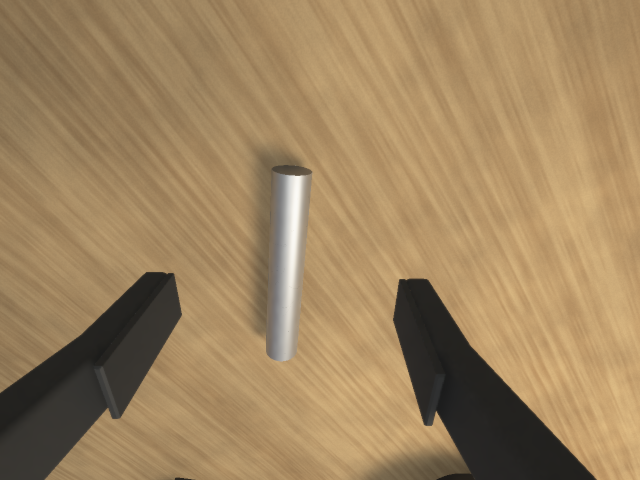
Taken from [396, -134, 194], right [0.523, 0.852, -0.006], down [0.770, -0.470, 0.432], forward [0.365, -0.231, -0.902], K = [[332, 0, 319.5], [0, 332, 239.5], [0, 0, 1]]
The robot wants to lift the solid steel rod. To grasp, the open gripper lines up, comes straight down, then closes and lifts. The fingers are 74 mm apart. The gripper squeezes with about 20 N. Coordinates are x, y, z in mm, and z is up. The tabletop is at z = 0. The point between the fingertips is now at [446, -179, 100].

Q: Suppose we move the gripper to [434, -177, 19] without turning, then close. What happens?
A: It slips out of the fingers as they lift.

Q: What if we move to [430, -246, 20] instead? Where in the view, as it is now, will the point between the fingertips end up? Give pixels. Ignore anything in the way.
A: [190, 246]

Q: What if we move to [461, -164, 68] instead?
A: [342, 261]

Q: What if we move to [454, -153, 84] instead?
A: [360, 255]

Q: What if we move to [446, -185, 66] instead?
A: [282, 256]
